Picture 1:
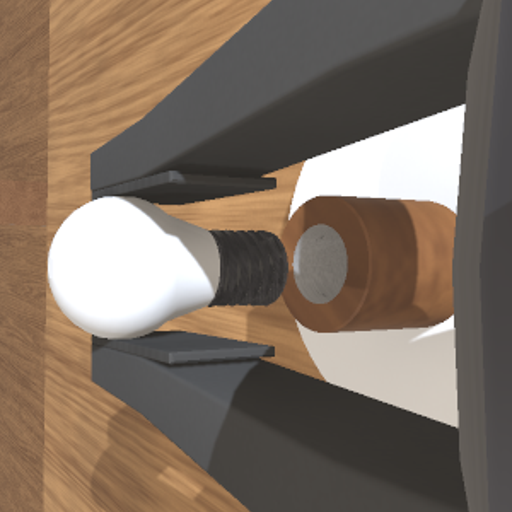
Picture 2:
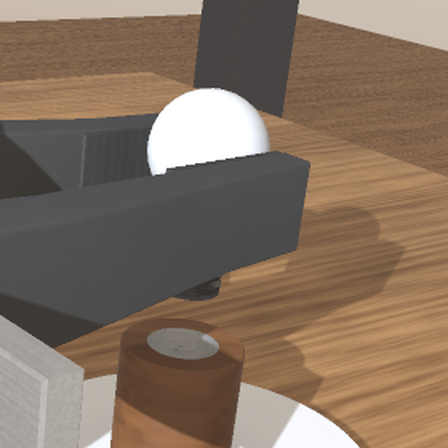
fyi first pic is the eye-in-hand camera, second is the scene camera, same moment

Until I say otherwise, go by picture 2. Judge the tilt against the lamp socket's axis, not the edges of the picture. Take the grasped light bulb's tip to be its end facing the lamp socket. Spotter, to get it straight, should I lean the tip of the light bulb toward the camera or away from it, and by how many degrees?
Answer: Away from the camera, 1.8°

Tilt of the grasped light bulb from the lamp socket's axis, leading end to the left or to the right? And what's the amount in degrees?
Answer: left, 2.0 deg

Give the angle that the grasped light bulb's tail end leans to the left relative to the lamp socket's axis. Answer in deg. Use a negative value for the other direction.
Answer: -2.0
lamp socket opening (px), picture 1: x=318, y=264
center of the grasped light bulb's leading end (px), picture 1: x=267, y=268
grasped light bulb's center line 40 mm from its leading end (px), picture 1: x=57, y=267
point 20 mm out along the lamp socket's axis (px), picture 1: x=230, y=264
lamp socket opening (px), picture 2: x=182, y=343
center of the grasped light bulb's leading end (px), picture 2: x=186, y=289
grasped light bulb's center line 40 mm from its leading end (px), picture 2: x=217, y=95
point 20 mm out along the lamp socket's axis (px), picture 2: x=193, y=254
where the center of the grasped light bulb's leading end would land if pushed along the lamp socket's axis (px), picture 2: x=180, y=341
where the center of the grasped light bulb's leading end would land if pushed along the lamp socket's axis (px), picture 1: x=319, y=268
